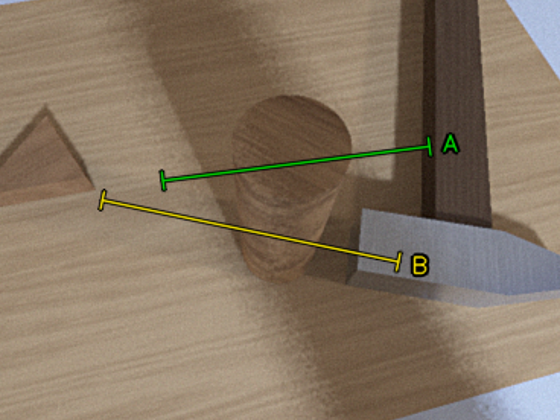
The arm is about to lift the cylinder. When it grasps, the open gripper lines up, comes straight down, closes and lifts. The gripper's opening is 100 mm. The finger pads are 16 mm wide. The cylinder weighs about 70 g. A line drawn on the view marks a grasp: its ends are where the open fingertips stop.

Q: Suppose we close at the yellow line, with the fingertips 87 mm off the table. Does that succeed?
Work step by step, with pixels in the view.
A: Open fingertips: (102, 200) and (398, 261)
Way in: clear.
The fingers overlap it by 20 mm from their tips.
They only catch its edge, so the first finger pushes it aside.
Answer: No
